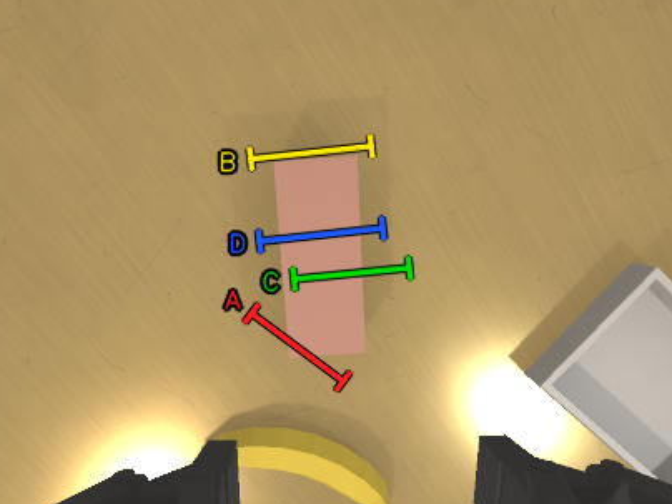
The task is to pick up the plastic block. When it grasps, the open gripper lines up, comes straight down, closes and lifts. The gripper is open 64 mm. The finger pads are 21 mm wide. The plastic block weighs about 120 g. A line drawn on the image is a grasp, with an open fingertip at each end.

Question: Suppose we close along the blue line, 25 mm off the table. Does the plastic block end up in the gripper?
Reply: Yes
